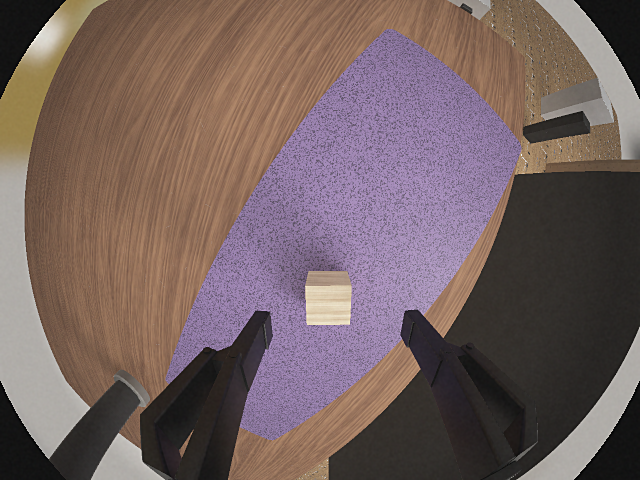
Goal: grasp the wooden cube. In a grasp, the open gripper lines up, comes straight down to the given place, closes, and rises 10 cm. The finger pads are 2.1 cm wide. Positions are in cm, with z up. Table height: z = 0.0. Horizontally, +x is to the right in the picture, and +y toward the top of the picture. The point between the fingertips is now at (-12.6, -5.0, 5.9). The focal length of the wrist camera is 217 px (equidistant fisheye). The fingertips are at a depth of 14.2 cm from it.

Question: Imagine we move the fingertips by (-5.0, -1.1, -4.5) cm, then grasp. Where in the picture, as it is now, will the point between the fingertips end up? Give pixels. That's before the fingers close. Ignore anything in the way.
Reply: (279, 307)

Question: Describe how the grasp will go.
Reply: A finger hits the wooden cube on the way in.

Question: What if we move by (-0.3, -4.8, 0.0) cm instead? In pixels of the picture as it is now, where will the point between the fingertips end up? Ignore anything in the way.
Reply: (331, 374)

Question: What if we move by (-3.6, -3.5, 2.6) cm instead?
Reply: (284, 385)

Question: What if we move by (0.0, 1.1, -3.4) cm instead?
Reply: (336, 291)

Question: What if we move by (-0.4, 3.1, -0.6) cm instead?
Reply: (332, 282)
